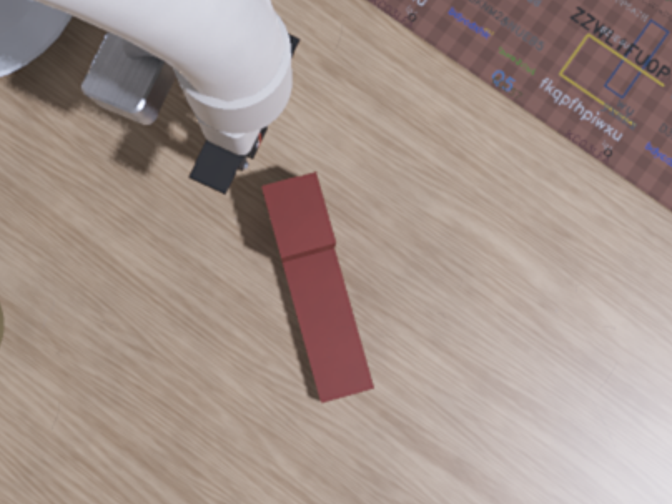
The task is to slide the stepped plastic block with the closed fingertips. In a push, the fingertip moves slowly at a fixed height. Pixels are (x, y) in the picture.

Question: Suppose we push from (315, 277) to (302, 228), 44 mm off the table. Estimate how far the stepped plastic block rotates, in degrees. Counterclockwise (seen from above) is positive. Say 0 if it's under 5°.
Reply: 0
